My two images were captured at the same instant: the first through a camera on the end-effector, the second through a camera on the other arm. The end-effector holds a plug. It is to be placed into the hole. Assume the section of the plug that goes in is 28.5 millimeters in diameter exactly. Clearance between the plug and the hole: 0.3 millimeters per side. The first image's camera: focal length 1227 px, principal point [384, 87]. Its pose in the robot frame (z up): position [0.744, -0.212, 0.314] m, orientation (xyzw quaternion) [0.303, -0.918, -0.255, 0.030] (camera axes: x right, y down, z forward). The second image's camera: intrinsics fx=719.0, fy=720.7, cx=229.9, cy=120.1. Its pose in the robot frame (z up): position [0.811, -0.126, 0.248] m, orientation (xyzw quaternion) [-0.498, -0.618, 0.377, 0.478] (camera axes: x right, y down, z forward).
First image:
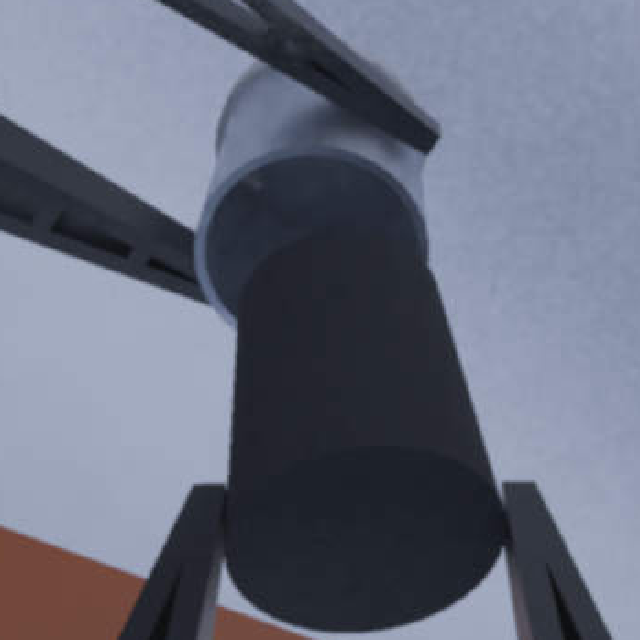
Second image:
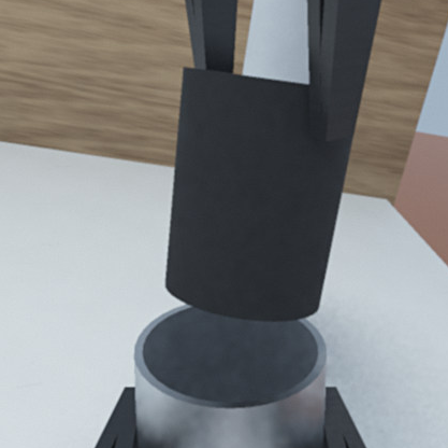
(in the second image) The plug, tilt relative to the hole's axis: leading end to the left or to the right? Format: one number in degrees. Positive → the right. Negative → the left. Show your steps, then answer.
Leading end at [241, 292]
30 mm back along its center line: [266, 119]
If it were straight, that would be at [242, 124]
The difference has a component of 24.6 px to the right
At about 6.07 px/mm, that's 24.6 / 6.07 = 4.1 mm
Its tail end leans asin(4.1 / 30) = 8° that way, so its leading end points to the left
Answer: -8
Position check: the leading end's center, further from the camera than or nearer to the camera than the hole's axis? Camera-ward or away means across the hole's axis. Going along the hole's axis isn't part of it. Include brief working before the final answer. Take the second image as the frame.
The second image: leading end at [241, 292], hole at [230, 346]
The first image: leading end at [339, 310], hole at [312, 254]
Let g be the gap along the axis, d the offset away from the second image's camera, and s the offset to the right in the second image
s ≈ 1.9 mm
In the second image it looks 8.7 mm out along the axis: 0.84 g + 0.54 d = 8.7
In the first image it looks 4.3 mm across the axis (right is positive): 0.89 d - 0.46 s = 4.3
Solving: g = 6.6 mm, d = 5.8 mm
Answer: Further
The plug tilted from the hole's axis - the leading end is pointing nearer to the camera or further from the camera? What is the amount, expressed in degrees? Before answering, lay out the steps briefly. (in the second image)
If it were straight, the plug would be seen about 61° from end-on
It's seen about 73° from end-on
Its tail end leans 73 - 61 = 12° further from the camera, so its leading end points nearer to the camera
Answer: Nearer, 12 degrees
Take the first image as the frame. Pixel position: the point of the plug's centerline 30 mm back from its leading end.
[360, 493]
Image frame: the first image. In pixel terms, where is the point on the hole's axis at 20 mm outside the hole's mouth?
[305, 329]
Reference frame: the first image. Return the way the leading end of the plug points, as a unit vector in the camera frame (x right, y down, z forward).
[-0.11, -0.52, 0.85]
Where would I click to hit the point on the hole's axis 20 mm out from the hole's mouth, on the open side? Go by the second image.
[230, 235]
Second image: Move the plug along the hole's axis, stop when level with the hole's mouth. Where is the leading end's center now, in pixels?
[241, 327]
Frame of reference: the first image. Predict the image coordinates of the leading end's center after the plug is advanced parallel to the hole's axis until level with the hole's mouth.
[340, 286]
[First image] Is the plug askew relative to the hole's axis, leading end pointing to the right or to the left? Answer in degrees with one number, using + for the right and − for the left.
-6
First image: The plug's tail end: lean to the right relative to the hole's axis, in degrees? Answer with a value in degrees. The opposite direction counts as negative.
+6
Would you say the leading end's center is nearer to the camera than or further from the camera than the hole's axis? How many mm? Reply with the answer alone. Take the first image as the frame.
Further, 4.5 mm
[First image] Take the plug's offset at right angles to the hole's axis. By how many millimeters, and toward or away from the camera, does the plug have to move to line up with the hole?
4.5 mm toward the camera.
